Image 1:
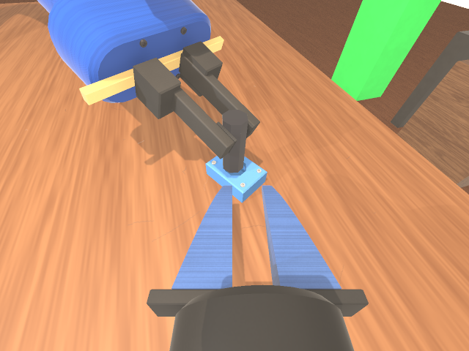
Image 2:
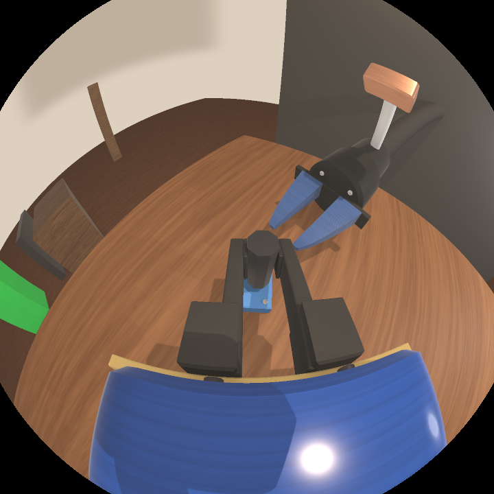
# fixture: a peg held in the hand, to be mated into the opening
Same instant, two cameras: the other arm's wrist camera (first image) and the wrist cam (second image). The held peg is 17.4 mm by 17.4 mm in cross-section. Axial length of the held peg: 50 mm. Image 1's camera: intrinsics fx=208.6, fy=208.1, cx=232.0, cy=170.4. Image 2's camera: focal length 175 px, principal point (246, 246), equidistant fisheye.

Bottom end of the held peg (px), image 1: (232, 165)
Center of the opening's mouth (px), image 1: (235, 167)
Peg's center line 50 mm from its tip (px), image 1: (234, 117)
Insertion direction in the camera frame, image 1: [-0.02, 0.63, 0.78]
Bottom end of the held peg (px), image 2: (258, 278)
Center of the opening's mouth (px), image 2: (253, 280)
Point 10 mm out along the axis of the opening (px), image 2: (253, 276)
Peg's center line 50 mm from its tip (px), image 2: (263, 243)
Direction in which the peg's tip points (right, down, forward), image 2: [0.00, 0.55, 0.84]
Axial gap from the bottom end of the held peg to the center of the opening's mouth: 6.0 mm
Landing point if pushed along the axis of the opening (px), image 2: (257, 281)
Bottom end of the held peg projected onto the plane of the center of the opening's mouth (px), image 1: (232, 169)

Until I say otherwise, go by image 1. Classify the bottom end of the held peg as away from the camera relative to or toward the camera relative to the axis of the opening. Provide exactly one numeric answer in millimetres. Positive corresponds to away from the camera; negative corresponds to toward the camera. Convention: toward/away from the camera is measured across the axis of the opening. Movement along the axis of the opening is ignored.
-2.7

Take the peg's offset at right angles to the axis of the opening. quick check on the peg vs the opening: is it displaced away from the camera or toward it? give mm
toward the camera, 2.7 mm

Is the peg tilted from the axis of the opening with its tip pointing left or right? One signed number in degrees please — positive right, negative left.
-1
